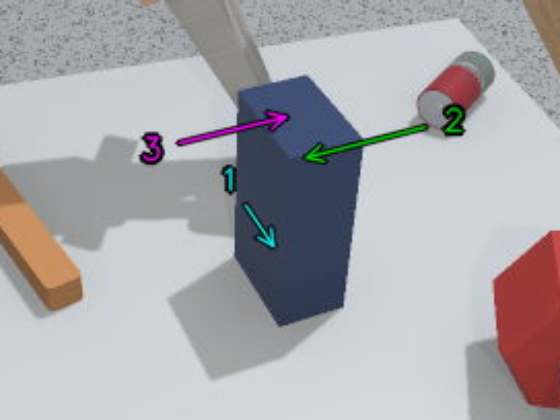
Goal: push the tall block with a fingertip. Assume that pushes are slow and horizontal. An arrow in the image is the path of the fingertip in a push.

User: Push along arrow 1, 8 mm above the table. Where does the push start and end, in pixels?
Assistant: From (245, 204) to (273, 246)

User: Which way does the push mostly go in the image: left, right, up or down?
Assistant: down

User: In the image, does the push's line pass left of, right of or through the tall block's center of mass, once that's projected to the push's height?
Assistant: Through it

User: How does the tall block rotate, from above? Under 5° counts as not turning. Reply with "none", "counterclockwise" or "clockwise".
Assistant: none
